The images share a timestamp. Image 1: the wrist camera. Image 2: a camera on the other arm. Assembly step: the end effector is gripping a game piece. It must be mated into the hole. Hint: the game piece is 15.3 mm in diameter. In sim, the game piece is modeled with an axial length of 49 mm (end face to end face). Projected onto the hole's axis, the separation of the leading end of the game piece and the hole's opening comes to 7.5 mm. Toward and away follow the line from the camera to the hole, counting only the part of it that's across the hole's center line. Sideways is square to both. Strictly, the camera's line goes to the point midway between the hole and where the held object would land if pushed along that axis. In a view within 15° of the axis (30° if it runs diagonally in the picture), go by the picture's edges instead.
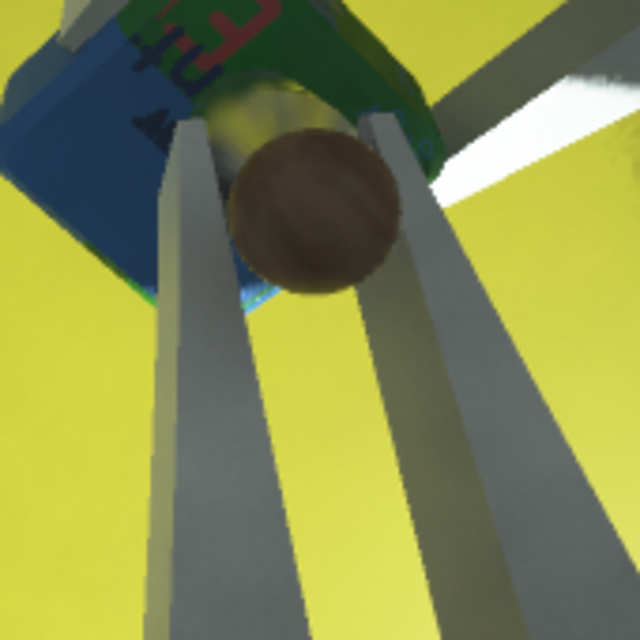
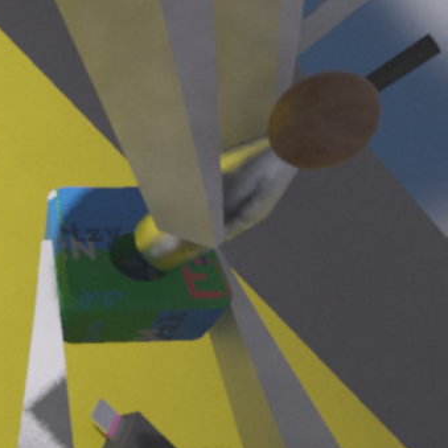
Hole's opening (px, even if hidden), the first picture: (252, 133)
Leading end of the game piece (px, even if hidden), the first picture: (252, 135)
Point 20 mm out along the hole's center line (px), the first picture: (264, 219)
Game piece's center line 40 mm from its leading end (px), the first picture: (309, 207)
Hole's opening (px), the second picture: (140, 255)
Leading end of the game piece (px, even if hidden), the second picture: (163, 242)
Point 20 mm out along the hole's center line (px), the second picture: (164, 197)
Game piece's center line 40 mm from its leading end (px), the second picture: (308, 131)
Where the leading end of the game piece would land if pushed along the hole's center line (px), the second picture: (154, 261)
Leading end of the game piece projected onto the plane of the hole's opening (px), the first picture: (248, 106)

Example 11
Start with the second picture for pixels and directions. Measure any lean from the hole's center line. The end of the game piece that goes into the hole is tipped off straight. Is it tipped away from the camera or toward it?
away

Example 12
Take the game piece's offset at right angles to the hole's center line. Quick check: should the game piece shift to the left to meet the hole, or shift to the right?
It should shift to the left.

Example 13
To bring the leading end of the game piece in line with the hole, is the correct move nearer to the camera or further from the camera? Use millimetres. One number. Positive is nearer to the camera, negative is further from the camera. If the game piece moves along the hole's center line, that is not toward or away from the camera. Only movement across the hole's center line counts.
-0.2
